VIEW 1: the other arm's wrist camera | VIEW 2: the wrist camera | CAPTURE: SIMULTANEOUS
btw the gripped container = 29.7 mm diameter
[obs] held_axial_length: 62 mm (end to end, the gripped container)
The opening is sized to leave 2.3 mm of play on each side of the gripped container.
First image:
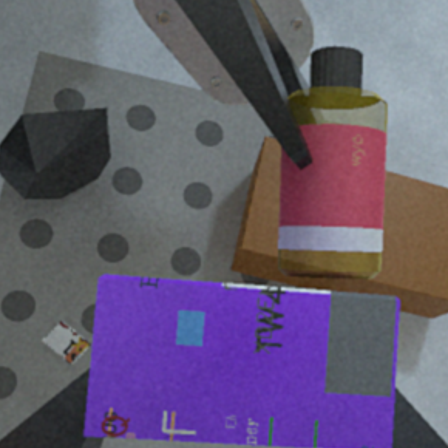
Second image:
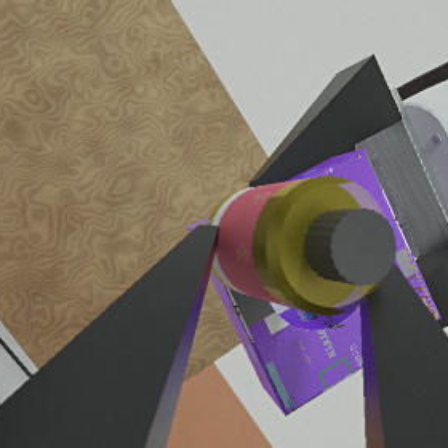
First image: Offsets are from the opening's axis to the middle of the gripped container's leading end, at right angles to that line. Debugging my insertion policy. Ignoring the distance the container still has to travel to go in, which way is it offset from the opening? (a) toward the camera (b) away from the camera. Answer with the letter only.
b
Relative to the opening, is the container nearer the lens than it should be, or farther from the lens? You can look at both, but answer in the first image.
Farther
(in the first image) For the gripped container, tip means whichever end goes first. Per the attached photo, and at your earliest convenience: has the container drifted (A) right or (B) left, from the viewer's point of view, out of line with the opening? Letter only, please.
A
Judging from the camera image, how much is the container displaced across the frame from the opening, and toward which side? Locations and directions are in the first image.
18.3 mm toward the right
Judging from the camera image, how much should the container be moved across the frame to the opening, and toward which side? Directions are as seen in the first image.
18.3 mm toward the left
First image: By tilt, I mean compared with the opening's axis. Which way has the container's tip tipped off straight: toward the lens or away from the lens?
Away from the lens, by 8°.
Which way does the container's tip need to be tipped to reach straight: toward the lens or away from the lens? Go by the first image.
Toward the lens, by 8°.
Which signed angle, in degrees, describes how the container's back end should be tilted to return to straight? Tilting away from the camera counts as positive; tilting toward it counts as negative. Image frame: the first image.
+8°
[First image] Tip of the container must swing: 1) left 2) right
1
